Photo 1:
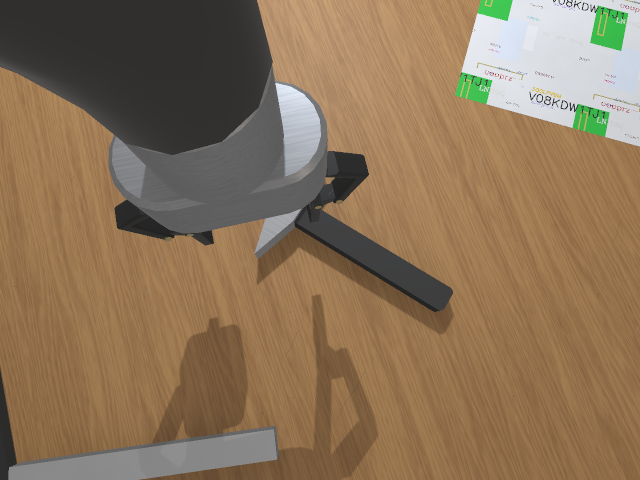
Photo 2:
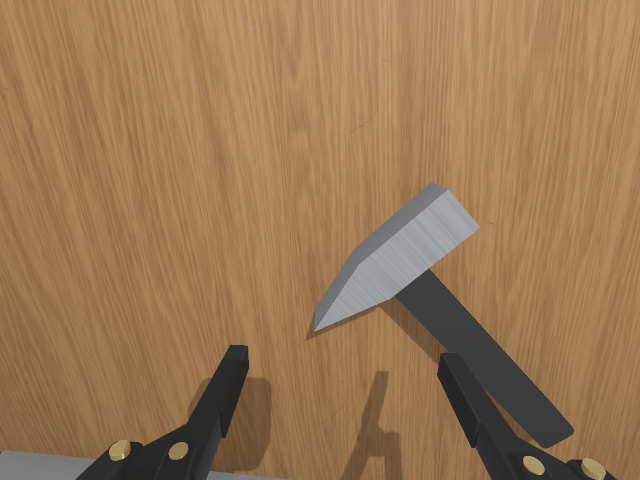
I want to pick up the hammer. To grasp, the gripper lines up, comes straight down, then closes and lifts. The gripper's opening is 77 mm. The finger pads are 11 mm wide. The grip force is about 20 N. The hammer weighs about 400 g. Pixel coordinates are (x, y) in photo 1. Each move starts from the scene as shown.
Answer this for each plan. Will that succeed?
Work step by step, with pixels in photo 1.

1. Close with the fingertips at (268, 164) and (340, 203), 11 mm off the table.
Way in: clear.
The fingers overlap it by 14 mm from their tips.
Width at the pads: 24 mm
Once gripped, the pads press on it head-on.
Weight: about 400 g
Center of mass: (299, 208), 25 mm horizontally from the middle of where it's gripped
The pads can hold that.
Answer: Yes

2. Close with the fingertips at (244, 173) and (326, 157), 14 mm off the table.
Way in: clear.
The fingers overlap it by 11 mm from their tips.
They only catch its edge, so the first finger pushes it aside.
Answer: No
